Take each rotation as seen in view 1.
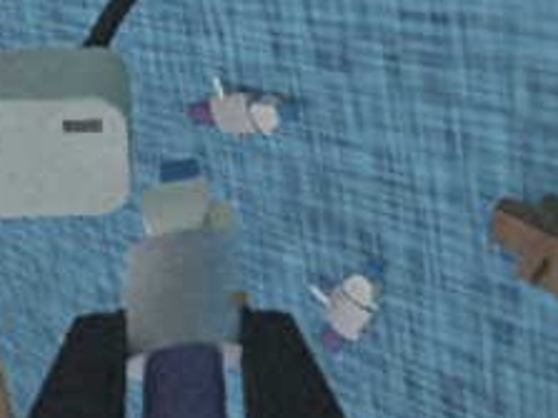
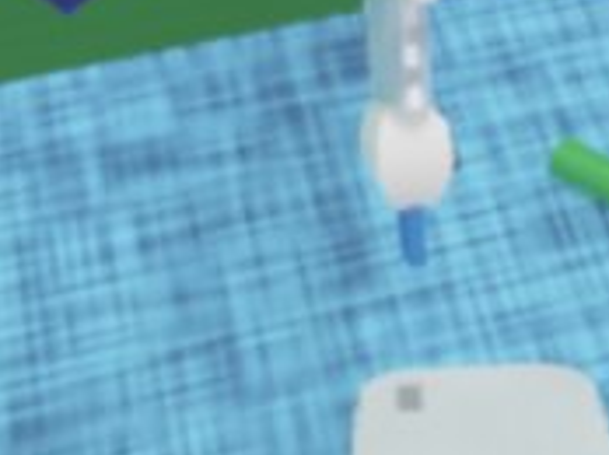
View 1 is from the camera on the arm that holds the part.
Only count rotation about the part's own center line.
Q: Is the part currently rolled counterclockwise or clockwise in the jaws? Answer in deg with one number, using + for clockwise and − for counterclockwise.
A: -12
